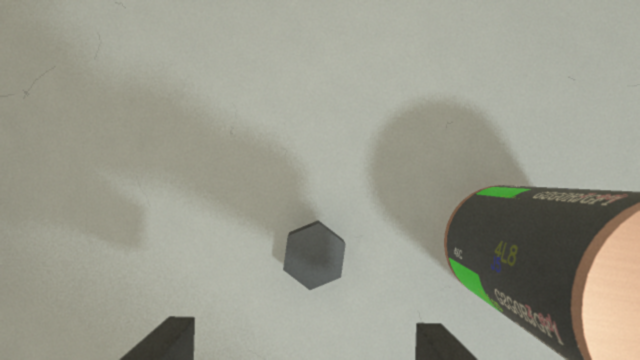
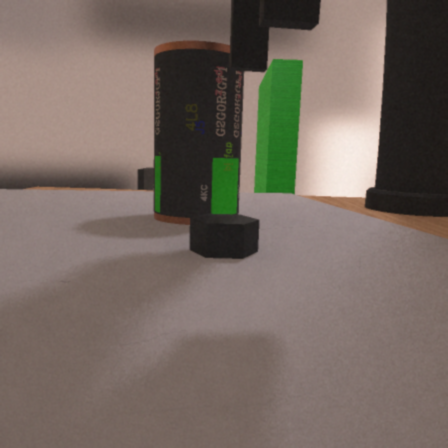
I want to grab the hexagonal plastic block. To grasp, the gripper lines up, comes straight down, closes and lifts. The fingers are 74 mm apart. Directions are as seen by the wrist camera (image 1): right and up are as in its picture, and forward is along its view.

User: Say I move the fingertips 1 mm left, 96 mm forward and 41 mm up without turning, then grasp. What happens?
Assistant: It slips out as the fingers close.
